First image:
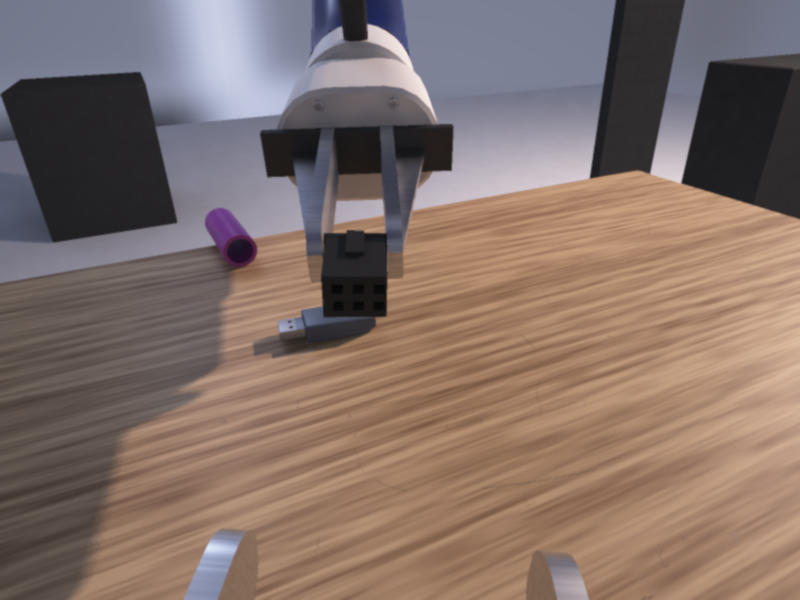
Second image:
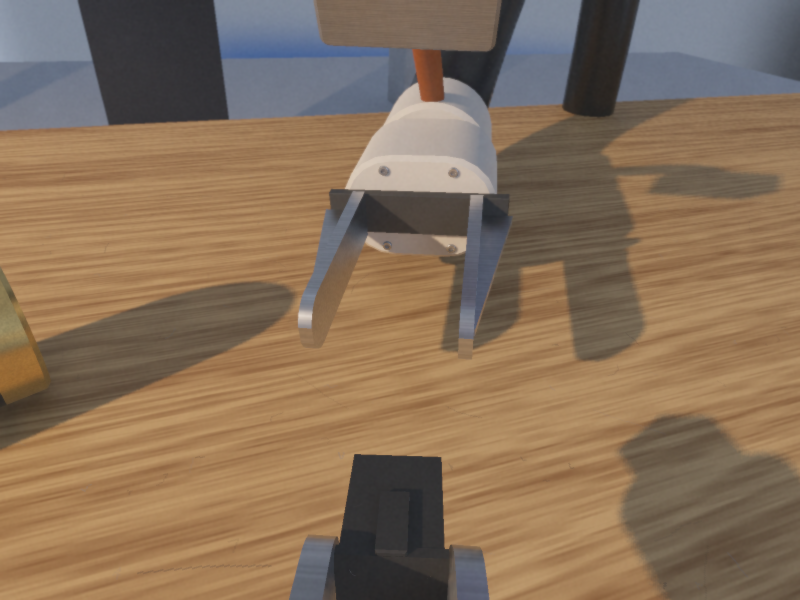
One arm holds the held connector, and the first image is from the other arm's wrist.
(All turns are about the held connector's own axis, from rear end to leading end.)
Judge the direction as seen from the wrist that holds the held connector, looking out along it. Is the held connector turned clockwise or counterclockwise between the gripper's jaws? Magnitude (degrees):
3° counterclockwise
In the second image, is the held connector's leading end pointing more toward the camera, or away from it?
Away
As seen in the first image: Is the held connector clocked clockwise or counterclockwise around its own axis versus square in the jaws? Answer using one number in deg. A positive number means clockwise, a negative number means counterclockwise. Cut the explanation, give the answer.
+3
